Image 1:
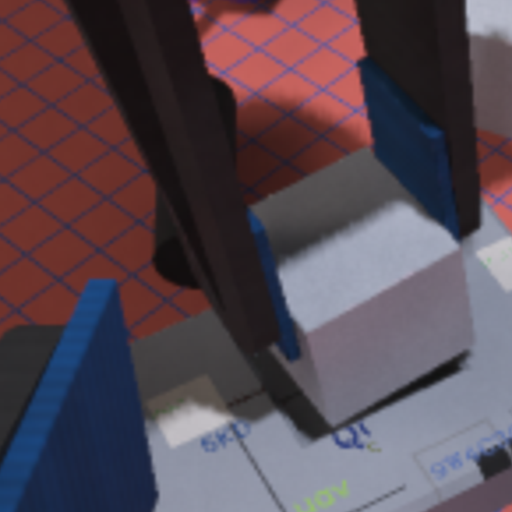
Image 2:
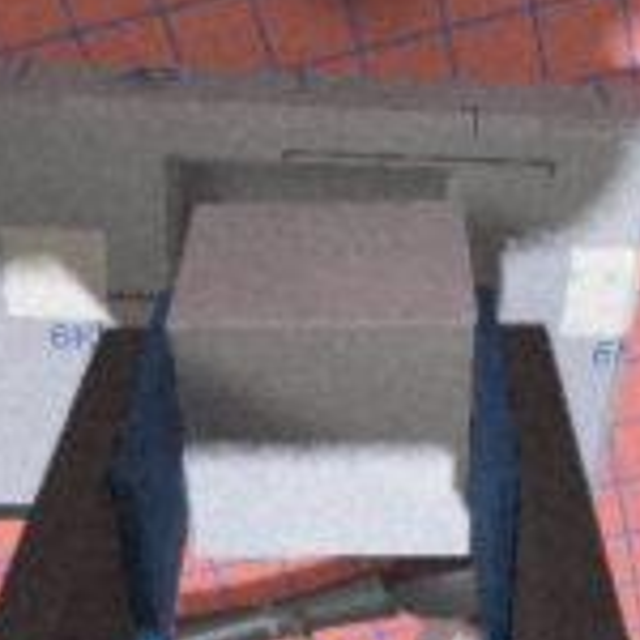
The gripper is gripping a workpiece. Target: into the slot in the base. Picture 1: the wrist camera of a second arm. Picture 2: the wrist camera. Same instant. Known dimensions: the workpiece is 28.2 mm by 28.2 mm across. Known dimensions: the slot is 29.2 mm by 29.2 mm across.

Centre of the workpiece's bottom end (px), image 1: [361, 333]
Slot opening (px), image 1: [345, 344]
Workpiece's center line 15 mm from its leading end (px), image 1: [347, 275]
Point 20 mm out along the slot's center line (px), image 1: [329, 265]
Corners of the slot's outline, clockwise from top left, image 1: [230, 324], [381, 257], [461, 365], [305, 440]
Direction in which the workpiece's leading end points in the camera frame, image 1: [0.05, 0.58, 0.81]
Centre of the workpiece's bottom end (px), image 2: [333, 315]
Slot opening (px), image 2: [309, 292]
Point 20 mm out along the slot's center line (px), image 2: [309, 391]
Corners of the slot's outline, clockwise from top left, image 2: [175, 167], [450, 178], [427, 401], [182, 394]
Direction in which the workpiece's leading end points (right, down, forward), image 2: [0.00, -0.58, 0.82]
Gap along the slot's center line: 2.6 mm
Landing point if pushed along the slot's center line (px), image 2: [333, 303]
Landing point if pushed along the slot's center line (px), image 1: [362, 343]
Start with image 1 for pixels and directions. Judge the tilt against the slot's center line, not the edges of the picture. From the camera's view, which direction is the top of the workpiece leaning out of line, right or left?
Left
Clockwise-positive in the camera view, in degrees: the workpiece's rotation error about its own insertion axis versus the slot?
-4°
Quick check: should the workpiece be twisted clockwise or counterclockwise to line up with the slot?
clockwise
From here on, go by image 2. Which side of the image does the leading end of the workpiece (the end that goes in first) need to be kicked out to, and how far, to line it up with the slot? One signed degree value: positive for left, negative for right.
2°
